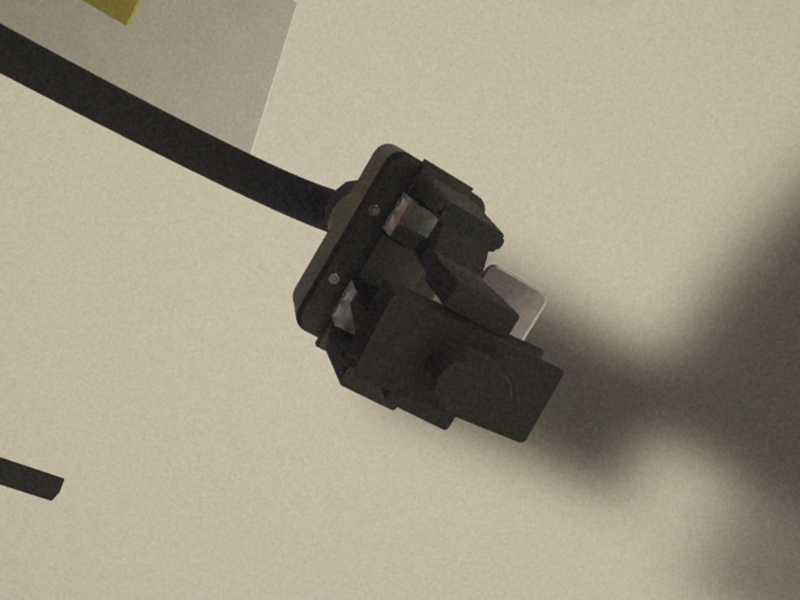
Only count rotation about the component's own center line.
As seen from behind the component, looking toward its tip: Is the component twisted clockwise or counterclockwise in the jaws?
Clockwise
